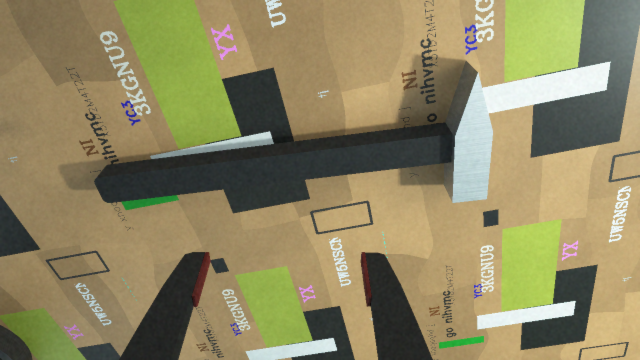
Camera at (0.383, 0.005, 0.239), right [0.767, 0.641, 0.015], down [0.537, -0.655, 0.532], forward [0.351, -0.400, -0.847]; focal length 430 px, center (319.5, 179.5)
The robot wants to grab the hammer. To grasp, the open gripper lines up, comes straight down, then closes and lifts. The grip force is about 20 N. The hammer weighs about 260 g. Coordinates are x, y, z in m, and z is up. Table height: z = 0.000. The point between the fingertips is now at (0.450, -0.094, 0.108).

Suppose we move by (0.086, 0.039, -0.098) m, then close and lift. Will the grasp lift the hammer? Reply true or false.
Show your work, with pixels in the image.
Open fingertips: (392, 179) and (488, 179)
Their height above the table: 0.010 m
Way in: clear.
The fingers overlap it by 0.011 m from their tips.
Width at the pads: 0.020 m
Once gripped, the pads press on it head-on.
Weight: about 260 g
Center of mass: (437, 148), 0.030 m horizontally from the middle of where it's gripped
The pads can hold that.
Answer: true
